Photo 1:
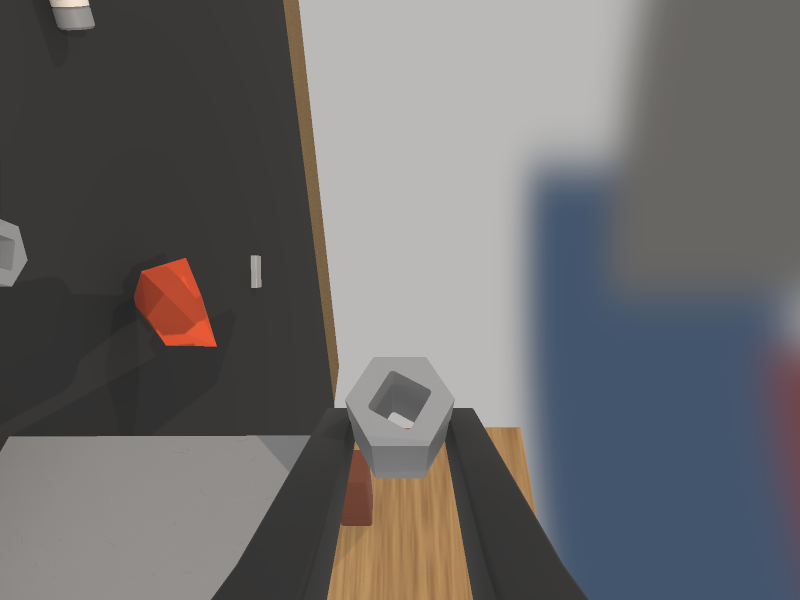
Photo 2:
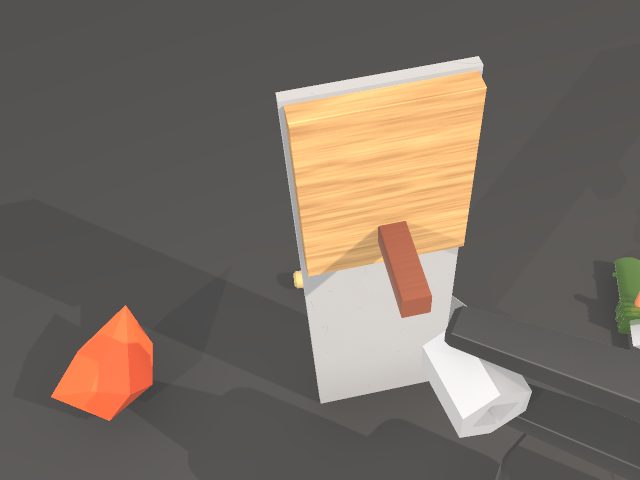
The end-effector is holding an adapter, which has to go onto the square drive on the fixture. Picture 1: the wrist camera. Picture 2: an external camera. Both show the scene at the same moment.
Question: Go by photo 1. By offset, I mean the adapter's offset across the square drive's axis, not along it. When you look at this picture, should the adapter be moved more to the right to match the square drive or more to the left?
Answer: left
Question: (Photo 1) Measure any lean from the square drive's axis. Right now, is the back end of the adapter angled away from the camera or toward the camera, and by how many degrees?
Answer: Toward the camera, 10 degrees
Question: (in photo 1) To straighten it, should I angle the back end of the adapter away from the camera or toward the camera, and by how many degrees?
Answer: Away from the camera, 10 degrees
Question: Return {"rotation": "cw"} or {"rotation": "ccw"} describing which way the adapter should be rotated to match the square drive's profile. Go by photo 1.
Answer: {"rotation": "ccw"}
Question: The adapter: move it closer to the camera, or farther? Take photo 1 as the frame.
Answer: Farther
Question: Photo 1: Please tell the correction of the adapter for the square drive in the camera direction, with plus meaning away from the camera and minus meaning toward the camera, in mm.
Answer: +5.3 mm
